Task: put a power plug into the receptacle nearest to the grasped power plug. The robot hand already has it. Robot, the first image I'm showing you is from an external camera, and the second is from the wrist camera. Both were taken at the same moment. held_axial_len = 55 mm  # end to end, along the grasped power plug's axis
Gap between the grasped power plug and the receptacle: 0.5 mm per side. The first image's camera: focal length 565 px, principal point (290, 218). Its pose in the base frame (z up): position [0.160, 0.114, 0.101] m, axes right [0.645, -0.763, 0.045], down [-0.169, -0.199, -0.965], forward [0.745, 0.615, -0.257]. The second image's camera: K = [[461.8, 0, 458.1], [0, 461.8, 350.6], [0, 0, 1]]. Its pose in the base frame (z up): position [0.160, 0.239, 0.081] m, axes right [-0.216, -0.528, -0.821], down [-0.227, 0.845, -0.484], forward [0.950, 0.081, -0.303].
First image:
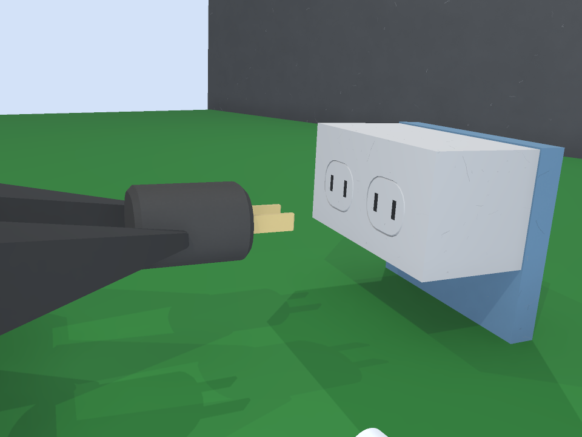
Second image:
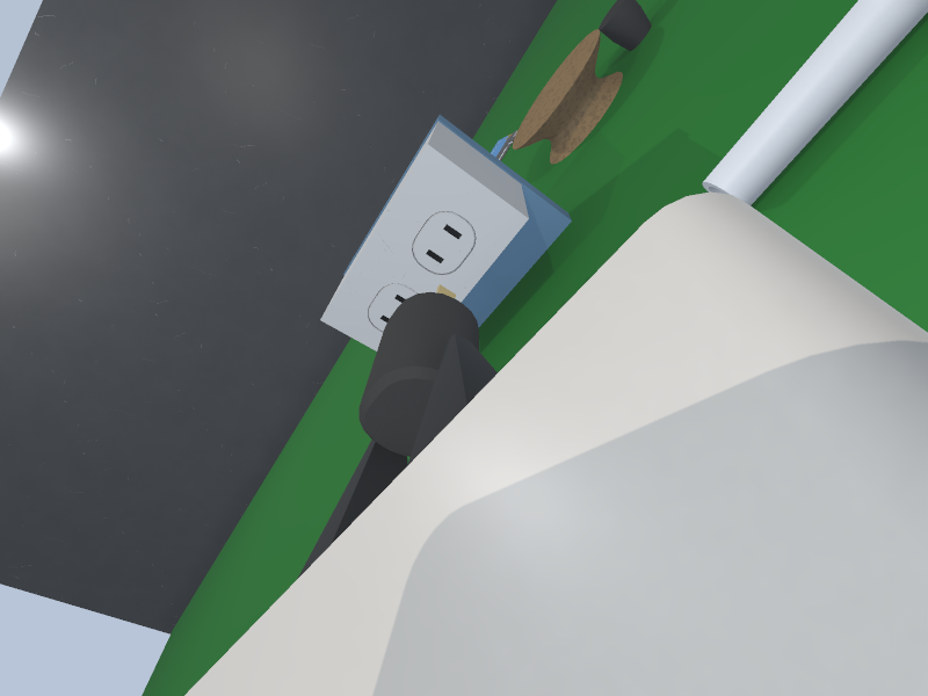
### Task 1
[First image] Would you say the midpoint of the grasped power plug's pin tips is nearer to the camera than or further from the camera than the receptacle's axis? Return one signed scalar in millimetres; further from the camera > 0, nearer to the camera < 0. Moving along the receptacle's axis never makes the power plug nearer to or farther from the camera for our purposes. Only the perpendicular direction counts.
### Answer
4.7
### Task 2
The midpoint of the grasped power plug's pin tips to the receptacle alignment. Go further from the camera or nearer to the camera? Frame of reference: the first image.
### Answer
nearer
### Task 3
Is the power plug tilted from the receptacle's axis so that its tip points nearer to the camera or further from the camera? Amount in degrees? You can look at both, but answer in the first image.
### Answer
0°
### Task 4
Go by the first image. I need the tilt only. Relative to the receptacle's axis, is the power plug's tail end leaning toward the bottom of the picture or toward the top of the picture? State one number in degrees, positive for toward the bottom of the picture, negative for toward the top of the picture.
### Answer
0
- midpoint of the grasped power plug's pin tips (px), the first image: (286, 216)
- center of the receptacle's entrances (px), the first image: (384, 206)
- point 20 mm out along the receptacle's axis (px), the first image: (338, 208)
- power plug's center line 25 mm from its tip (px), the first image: (220, 221)
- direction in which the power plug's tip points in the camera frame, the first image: [0.92, -0.06, 0.39]
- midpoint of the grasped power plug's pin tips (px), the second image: (436, 304)
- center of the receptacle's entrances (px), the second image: (443, 244)
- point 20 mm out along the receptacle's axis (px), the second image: (439, 266)
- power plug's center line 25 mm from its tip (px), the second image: (428, 347)
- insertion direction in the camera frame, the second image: [0.04, -0.58, 0.81]
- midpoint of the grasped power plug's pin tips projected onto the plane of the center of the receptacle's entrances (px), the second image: (444, 256)
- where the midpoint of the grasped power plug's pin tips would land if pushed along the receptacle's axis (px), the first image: (378, 211)
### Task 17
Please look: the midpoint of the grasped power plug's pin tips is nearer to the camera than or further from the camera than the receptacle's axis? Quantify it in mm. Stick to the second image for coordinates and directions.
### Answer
further, 4.9 mm
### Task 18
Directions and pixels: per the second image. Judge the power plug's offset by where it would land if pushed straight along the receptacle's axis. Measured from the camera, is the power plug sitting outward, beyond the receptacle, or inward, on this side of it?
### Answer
Outward
